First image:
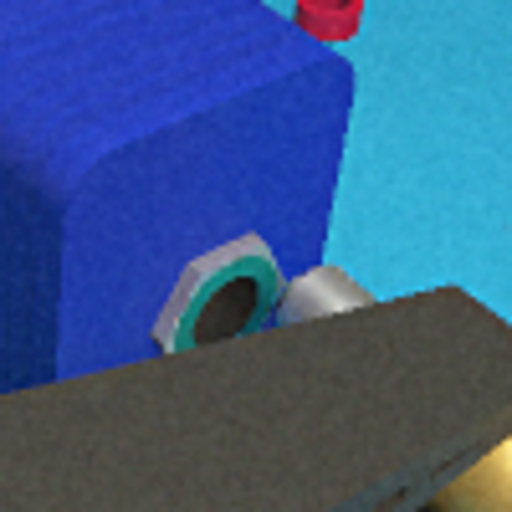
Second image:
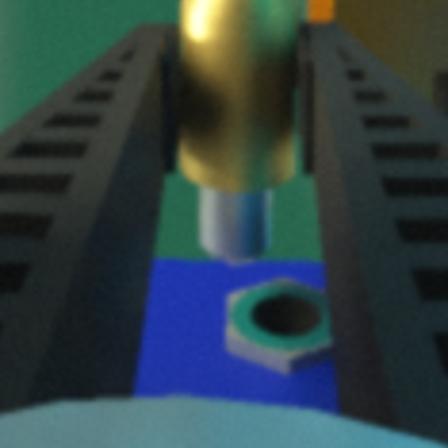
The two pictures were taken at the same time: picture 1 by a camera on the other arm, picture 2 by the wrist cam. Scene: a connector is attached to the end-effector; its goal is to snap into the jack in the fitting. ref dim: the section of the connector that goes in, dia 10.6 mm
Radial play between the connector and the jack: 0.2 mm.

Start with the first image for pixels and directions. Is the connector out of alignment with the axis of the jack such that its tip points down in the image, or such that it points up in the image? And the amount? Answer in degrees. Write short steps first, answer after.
Tip at (300, 293)
30 mm back along its center line: (481, 448)
If it were straight, that would be at (485, 440)
The difference has a component of 8.7 px down in the image
At about 9.16 px/mm, that's 8.7 / 9.16 = 0.9 mm
Its tail end leans asin(0.9 / 30) = 2° that way, so its tip points up in the image
Answer: up, 2 degrees
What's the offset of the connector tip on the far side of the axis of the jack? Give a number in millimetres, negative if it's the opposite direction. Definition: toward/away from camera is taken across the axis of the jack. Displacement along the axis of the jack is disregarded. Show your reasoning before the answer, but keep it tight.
The first image: tip at (300, 293), jack at (226, 313)
The second image: tip at (235, 250), jack at (285, 315)
Let g be the gap along the axis, d the offset away from the first image's camera, and s the offset downward in the first image
s ≈ -7.6 mm
In the first image it looks 5.3 mm out along the axis: 0.85 g + 0.52 d + 0.01 s = 5.3
In the second image it looks -7.7 mm across the axis (right is positive): 0.74 d + 0.67 s = -7.7
Solving: g = 8.5 mm, d = -3.5 mm
Answer: -3.5
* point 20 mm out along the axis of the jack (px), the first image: (337, 405)
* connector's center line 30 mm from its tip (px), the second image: (239, 63)
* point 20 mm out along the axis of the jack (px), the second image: (283, 190)
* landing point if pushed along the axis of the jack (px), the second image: (236, 301)
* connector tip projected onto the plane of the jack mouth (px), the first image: (253, 256)
